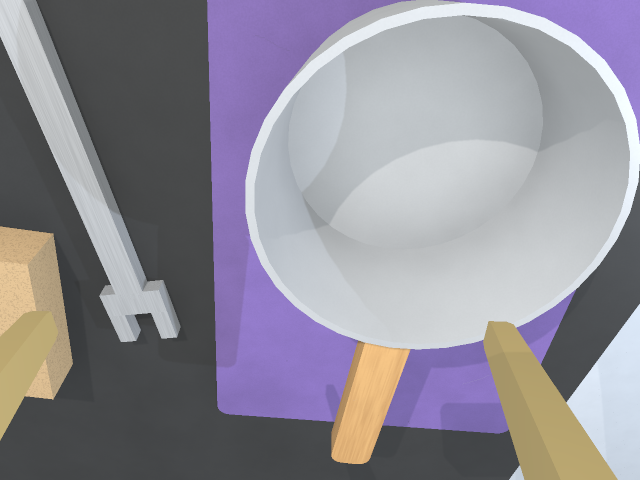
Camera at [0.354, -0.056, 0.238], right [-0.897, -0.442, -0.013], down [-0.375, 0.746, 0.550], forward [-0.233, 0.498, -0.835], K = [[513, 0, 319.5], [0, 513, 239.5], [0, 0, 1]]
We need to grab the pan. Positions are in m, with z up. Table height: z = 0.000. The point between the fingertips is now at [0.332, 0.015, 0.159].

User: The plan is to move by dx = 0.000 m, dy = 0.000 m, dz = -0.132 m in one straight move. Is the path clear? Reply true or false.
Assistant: true

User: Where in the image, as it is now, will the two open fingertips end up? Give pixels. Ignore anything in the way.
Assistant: [193, 108] and [405, 112]

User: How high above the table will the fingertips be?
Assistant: 0.028 m

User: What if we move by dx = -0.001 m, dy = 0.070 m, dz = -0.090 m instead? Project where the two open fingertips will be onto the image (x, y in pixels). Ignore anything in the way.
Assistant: [122, 288] and [333, 292]
